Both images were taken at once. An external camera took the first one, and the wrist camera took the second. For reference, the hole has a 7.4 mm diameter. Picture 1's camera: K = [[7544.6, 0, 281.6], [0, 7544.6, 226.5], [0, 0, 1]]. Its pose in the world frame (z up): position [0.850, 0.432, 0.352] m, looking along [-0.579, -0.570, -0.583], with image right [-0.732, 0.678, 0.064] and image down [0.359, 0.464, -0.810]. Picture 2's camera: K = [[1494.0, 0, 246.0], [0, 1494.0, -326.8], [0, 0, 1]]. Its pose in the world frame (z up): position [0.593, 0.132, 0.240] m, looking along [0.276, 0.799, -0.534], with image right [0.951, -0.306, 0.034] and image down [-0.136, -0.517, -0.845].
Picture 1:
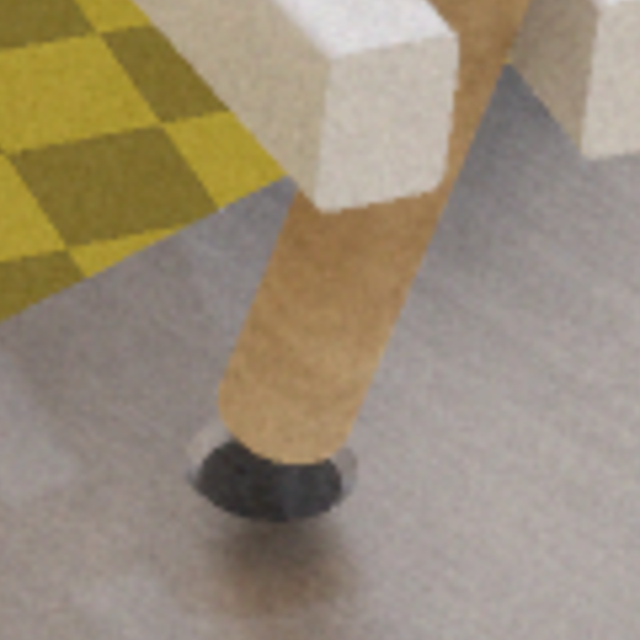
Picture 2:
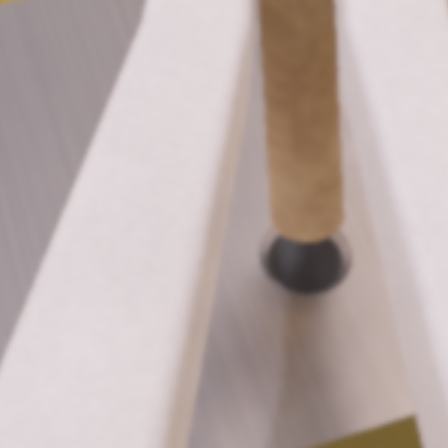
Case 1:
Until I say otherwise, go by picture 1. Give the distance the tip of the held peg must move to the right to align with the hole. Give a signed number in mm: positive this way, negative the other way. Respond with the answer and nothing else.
-0.4
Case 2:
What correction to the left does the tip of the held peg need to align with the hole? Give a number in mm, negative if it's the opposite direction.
0.4
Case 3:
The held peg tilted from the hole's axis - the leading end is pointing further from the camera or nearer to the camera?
further
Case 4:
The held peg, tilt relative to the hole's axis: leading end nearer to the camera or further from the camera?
further
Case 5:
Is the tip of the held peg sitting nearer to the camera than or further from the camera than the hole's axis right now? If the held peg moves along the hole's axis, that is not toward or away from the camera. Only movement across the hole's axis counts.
nearer
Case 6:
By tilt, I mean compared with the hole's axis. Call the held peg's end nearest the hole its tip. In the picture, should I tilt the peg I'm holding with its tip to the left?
No
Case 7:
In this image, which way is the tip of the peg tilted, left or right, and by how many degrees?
Left, 12 degrees
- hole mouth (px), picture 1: x=270, y=467
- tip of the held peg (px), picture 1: x=282, y=414
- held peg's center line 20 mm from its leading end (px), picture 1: x=386, y=159
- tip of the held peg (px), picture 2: x=307, y=220
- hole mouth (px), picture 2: x=305, y=254
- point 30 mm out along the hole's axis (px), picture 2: x=325, y=31
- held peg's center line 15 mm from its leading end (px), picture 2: x=300, y=82
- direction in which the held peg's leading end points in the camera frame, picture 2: [0.05, 0.96, 0.28]
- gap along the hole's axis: 4.0 mm
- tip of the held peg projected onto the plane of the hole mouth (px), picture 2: x=305, y=247
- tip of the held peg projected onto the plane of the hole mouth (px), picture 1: x=277, y=476
